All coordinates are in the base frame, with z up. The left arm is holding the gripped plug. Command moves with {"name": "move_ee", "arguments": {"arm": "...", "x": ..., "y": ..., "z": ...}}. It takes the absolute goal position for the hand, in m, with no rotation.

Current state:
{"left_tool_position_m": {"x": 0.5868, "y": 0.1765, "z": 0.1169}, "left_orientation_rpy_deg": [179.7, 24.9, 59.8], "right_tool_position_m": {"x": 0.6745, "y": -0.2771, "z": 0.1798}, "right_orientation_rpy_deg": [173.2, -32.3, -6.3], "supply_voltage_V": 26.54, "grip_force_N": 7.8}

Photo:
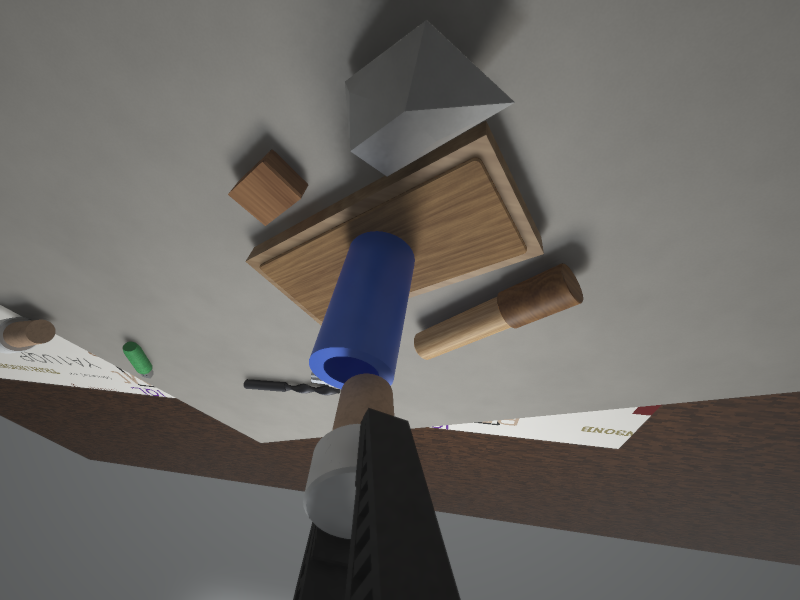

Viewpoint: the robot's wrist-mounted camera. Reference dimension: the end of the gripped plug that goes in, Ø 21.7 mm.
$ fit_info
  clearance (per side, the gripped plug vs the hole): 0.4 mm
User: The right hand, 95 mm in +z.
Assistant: {"name": "move_ee", "arguments": {"arm": "right", "x": 0.6745, "y": -0.2771, "z": 0.2748}}
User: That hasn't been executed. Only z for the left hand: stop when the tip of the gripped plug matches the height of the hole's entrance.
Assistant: {"name": "move_ee", "arguments": {"arm": "left", "x": 0.5868, "y": 0.1765, "z": 0.1100}}
